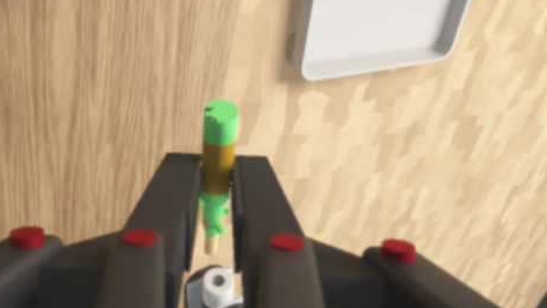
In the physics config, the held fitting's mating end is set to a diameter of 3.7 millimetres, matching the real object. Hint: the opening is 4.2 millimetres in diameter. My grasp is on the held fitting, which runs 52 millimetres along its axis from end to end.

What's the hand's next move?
Shift the held fitting 2.8 mm right. Then slide it straight in.
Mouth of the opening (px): [218, 280]
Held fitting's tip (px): [210, 250]
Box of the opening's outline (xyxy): [211, 274, 225, 286]
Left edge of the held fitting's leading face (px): [203, 250]
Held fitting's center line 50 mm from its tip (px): [220, 118]
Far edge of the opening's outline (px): [218, 274]
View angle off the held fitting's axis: 34.4 degrees
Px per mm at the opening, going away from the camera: 2.9
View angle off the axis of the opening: 31.4 degrees

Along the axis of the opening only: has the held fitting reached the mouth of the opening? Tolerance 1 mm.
No
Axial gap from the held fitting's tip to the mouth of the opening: 15.7 mm
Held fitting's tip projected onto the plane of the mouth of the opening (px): [208, 280]
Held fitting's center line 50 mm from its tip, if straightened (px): [215, 118]
